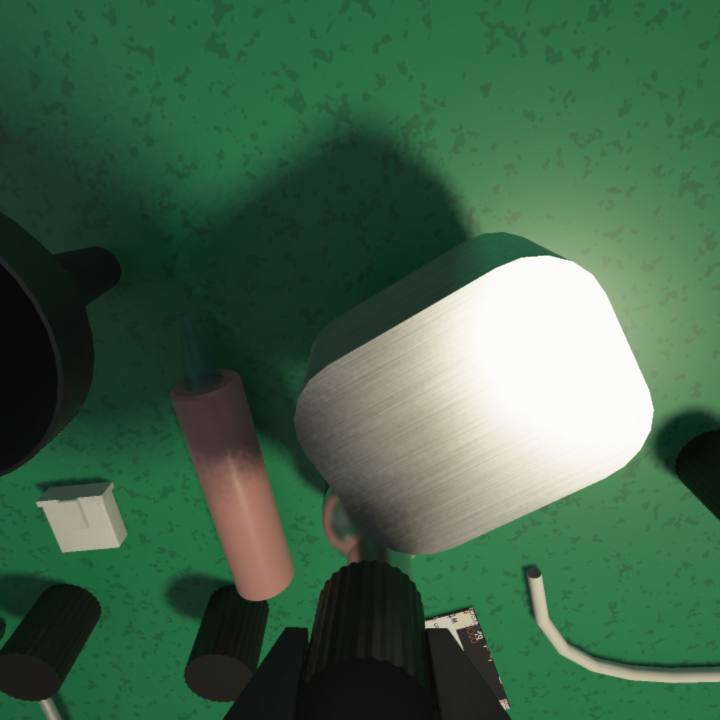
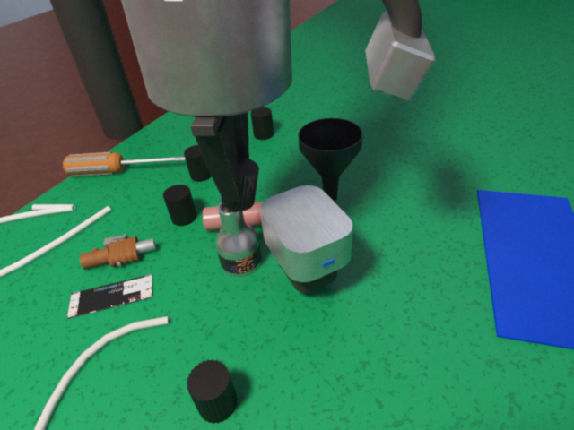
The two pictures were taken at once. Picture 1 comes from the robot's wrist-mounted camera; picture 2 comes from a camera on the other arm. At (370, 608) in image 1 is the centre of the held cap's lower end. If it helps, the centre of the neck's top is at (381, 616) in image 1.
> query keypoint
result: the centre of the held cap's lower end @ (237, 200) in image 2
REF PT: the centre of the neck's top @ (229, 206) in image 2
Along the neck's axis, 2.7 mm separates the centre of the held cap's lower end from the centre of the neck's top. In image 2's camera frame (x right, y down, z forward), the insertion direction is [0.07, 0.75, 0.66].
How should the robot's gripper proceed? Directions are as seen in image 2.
Swing the held cap's rear end 13° left, pivoting on its leading end. Move the held cap 6.0 mm left and 0.6 mm to the near side. Then push it straight on.
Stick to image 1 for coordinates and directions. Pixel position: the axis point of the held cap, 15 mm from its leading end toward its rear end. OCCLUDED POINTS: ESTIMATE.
(367, 661)
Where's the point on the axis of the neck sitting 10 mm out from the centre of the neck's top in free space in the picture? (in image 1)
(382, 659)
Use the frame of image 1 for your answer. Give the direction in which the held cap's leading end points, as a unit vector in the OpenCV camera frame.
[0.05, -0.16, 0.99]
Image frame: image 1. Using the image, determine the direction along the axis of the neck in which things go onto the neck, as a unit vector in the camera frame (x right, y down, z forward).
[0.01, -0.38, 0.93]
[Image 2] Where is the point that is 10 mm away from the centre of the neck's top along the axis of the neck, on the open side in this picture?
(226, 194)
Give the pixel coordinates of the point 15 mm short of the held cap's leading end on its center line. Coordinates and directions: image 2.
(239, 182)
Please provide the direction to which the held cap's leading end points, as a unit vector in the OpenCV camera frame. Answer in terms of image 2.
[-0.16, 0.76, 0.63]
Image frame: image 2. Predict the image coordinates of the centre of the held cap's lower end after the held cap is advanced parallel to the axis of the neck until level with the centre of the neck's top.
(238, 203)
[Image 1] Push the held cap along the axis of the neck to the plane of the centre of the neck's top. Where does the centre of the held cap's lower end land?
(370, 598)
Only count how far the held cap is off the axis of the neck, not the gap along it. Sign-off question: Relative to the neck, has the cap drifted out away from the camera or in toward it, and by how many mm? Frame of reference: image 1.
In toward the camera, 5.6 mm
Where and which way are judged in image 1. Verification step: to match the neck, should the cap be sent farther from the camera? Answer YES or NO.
YES
